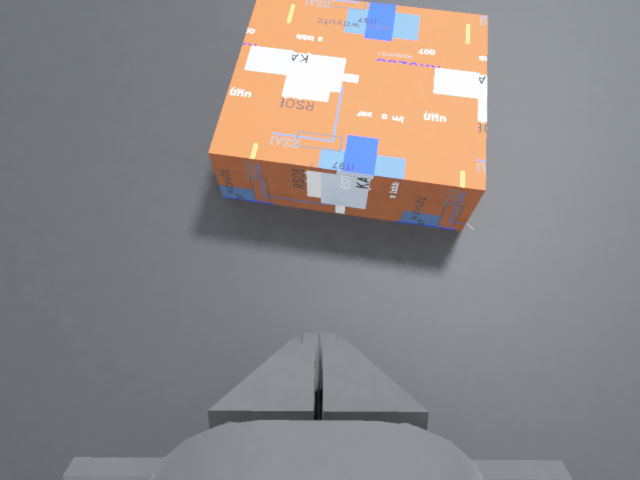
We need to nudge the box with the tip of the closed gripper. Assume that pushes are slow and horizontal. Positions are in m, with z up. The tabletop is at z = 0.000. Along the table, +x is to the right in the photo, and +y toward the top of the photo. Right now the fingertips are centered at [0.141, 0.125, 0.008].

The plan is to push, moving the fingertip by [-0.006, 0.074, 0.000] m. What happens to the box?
It slides, and turns clockwise by about 10° (seen from above).

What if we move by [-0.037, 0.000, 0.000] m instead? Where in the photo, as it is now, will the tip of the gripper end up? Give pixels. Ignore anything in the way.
[200, 359]

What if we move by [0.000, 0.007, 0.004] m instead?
[318, 335]
